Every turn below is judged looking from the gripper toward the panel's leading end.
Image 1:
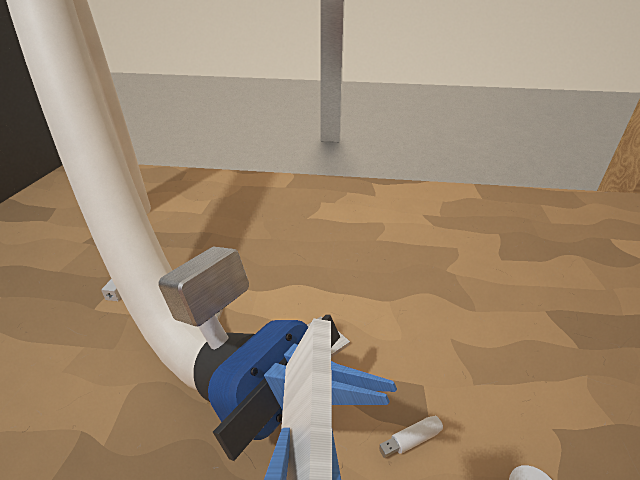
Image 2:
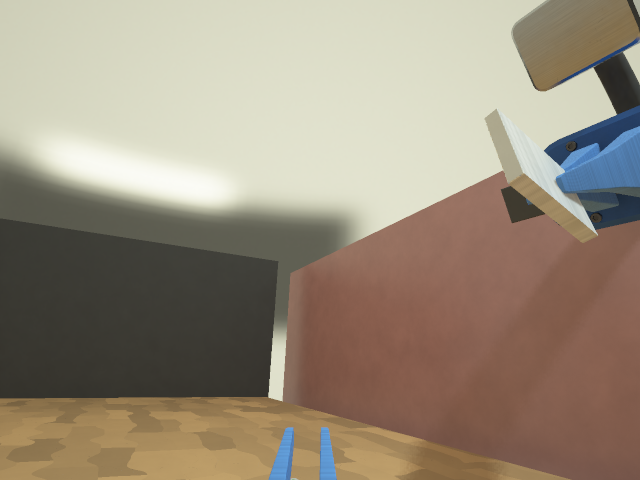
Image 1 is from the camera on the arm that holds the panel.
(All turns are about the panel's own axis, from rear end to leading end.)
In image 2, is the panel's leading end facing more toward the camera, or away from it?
Toward

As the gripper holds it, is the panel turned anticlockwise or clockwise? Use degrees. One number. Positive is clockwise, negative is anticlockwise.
18

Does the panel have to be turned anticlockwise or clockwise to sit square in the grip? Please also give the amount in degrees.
18° anticlockwise
